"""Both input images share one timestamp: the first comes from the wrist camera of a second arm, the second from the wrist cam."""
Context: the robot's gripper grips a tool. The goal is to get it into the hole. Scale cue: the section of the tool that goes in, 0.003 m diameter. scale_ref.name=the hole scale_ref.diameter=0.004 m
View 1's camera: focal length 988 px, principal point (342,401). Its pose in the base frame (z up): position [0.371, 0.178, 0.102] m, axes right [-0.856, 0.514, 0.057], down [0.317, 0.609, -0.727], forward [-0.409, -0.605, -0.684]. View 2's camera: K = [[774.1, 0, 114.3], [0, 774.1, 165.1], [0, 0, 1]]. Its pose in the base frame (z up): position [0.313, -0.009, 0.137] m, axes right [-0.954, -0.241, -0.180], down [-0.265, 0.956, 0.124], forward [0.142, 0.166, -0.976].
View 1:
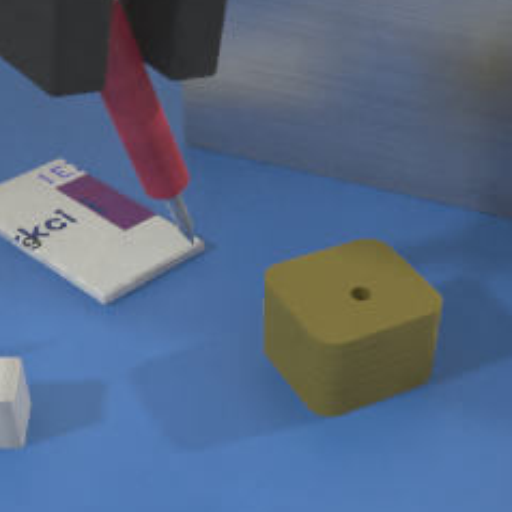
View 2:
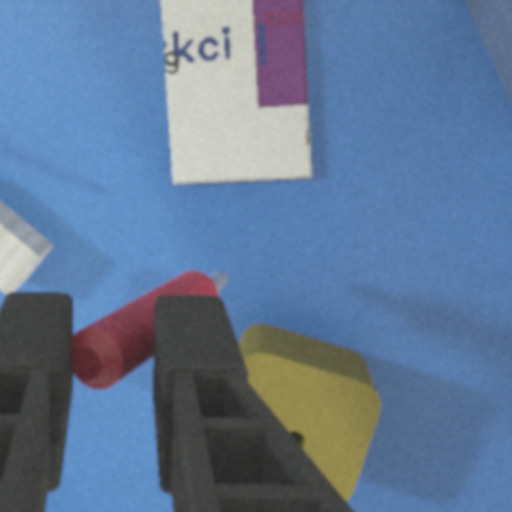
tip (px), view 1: (192,243)
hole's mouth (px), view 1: (360,293)
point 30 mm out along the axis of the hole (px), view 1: (373,146)
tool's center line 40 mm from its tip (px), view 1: (118,70)
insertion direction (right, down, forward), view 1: [-0.06, 0.73, 0.68]
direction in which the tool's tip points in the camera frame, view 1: [0.17, 0.56, 0.81]
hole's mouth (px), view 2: (294,441)
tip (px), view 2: (227,274)
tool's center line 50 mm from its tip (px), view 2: (96,357)
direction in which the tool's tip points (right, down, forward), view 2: [0.48, -0.10, 0.87]
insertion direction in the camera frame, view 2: [0.18, -0.12, 0.98]
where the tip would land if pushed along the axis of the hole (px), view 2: (227,274)
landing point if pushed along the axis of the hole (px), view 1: (192,243)
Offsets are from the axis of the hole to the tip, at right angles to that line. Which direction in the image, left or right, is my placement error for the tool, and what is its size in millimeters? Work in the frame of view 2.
Left, 12.2 mm
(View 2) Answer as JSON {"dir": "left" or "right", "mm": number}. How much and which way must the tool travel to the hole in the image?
{"dir": "right", "mm": 12.2}
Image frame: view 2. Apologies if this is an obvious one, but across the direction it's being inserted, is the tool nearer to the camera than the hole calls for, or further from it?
nearer
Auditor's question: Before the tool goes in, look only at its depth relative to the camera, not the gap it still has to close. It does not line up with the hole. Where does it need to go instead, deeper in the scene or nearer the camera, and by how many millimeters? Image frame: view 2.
Deeper in the scene, 32.8 mm
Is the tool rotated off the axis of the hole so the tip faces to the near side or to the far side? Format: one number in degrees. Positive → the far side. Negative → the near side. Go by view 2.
1
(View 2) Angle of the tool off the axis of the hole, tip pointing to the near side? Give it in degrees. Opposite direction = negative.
-1
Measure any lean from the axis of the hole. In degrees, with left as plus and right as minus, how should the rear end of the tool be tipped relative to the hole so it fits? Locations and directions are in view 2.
-18°
